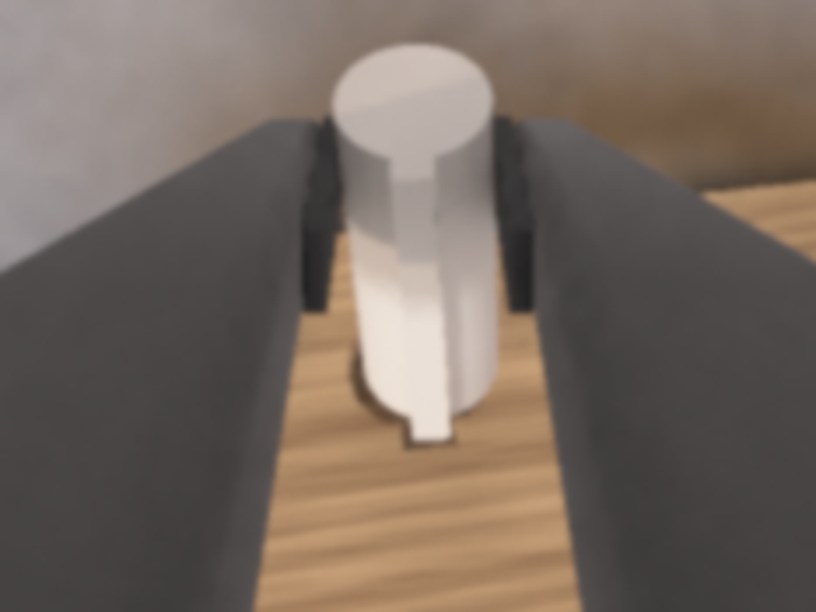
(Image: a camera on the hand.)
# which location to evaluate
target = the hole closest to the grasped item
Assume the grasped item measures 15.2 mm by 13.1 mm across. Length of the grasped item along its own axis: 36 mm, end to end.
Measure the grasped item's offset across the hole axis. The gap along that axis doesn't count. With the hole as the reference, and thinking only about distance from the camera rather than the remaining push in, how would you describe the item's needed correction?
Further from the camera

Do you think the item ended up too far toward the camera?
Yes

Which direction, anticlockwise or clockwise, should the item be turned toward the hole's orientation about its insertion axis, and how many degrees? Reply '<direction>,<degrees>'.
anticlockwise,7

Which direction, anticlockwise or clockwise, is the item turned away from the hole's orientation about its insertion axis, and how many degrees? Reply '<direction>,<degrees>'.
clockwise,7

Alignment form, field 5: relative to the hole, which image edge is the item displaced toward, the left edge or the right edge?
Right edge
